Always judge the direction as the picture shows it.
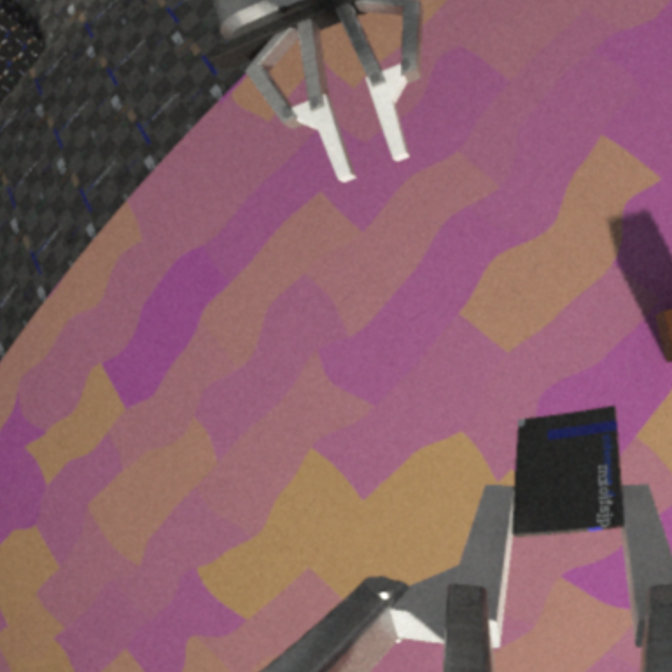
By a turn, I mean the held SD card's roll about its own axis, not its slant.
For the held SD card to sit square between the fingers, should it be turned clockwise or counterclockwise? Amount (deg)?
15° clockwise
